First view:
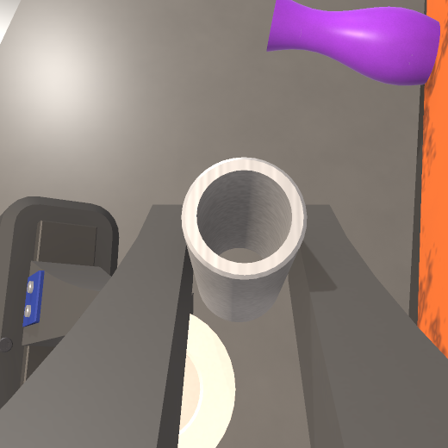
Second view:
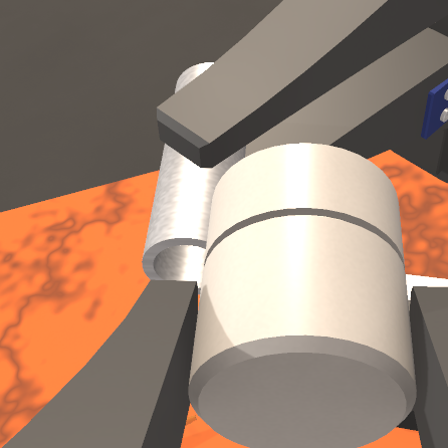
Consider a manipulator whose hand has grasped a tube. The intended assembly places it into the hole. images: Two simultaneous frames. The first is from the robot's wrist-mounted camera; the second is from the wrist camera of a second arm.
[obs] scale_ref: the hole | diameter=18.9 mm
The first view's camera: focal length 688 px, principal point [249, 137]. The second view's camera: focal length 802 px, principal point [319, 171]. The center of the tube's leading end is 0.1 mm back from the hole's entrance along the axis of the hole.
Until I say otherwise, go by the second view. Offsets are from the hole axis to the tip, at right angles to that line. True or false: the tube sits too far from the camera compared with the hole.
True
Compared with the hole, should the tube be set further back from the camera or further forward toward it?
Further forward
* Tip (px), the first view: [239, 279]
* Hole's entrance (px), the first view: [152, 390]
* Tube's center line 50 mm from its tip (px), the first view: [244, 220]
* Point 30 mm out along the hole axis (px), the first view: [133, 386]
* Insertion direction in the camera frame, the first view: [-0.03, 0.36, 0.93]
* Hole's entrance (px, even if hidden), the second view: [305, 210]
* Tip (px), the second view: [188, 267]
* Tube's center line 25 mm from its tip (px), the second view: [201, 174]
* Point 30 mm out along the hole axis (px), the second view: [307, 101]
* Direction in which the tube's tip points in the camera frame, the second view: [0.00, 0.71, -0.70]
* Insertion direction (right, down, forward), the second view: [0.00, 0.71, -0.70]
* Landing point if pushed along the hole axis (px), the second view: [188, 268]
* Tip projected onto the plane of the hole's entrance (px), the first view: [239, 279]
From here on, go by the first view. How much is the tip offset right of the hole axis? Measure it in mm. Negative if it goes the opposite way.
17
